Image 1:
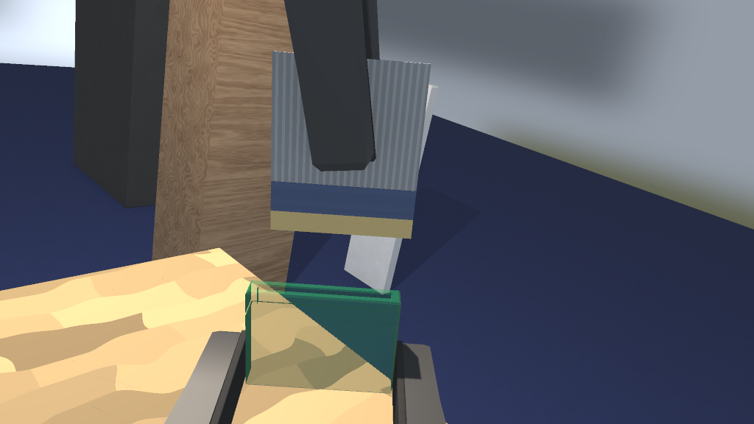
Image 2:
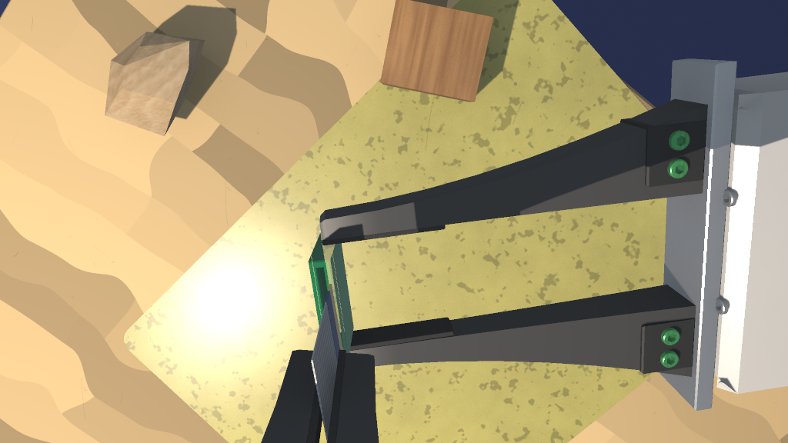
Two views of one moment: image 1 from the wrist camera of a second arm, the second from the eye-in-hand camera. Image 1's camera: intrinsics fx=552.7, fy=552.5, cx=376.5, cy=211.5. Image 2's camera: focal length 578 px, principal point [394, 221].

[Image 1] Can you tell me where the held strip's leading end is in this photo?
[341, 233]
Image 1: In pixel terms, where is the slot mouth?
[324, 291]
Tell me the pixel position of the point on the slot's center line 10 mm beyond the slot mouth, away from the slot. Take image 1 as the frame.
[327, 249]
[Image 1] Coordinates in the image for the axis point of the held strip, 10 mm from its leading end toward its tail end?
[344, 185]
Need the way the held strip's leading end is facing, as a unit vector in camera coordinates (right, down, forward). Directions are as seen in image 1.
[-0.08, 0.92, 0.38]
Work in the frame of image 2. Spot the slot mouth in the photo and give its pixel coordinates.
[327, 316]
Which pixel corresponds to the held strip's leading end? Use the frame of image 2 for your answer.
[339, 334]
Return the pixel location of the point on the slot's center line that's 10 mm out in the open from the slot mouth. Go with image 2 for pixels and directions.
[323, 334]
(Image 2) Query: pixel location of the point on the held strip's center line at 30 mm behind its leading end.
[326, 411]
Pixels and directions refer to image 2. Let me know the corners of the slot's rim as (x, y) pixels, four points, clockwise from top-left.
[316, 268], [323, 267], [338, 362], [332, 362]
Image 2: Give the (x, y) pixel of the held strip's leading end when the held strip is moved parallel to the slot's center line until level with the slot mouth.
[345, 305]
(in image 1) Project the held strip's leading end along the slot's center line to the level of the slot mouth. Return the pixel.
[336, 304]
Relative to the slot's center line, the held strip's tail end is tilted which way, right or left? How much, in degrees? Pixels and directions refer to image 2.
Right, 1°
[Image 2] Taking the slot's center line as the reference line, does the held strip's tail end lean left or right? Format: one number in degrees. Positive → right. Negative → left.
+1
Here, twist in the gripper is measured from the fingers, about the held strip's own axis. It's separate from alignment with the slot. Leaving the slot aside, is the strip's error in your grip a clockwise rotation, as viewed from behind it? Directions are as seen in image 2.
No
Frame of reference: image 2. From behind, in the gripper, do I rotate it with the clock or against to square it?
with
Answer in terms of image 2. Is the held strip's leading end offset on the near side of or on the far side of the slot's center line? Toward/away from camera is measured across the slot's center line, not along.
Near side
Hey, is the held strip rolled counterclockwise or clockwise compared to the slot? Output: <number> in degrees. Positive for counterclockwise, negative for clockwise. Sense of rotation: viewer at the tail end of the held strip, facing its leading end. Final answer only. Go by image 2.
+1
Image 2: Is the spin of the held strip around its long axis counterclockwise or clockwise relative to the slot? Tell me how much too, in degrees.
Counterclockwise, 1°
